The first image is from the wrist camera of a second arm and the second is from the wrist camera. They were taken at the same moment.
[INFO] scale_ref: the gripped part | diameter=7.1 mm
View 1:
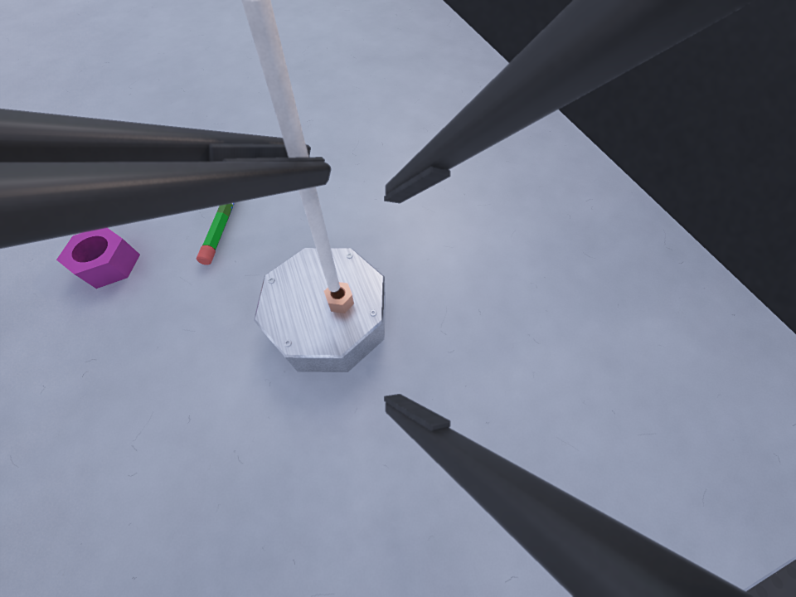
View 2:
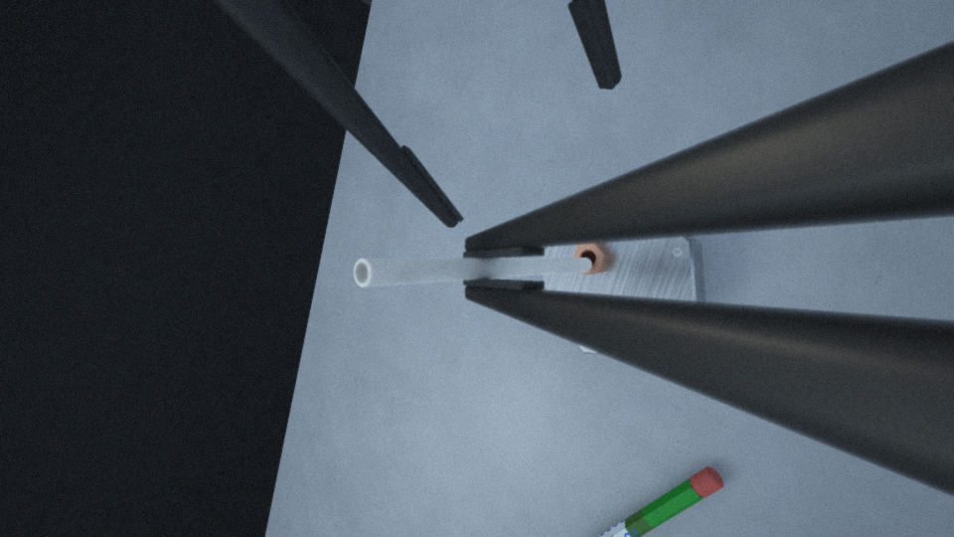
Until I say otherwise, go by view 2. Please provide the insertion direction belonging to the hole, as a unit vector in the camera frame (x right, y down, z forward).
[0.60, 0.00, 0.80]

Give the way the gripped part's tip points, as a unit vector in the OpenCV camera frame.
[0.62, -0.02, 0.78]

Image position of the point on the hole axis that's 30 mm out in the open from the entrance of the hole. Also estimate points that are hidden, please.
(562, 257)

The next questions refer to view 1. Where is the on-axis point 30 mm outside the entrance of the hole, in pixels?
(329, 264)

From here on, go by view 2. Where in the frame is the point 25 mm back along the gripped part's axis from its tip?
(563, 265)

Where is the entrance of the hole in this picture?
(587, 258)

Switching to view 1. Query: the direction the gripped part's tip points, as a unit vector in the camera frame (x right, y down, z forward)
[-0.01, 0.52, 0.86]

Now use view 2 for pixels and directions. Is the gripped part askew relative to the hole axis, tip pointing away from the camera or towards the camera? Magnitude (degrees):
1° towards

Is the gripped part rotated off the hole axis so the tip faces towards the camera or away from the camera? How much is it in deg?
1° towards

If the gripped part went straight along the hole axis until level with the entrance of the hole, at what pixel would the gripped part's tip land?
(587, 264)

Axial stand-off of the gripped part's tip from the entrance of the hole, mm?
3 mm

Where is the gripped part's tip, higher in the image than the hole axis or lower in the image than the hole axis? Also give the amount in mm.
3 mm lower

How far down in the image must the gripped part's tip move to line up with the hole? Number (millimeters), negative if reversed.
-3

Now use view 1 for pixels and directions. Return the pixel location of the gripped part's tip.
(334, 286)

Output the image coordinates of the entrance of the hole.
(337, 292)

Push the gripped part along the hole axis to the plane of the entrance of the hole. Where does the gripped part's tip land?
(334, 289)

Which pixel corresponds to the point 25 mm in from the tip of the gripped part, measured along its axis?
(327, 261)

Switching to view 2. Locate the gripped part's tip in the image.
(585, 264)
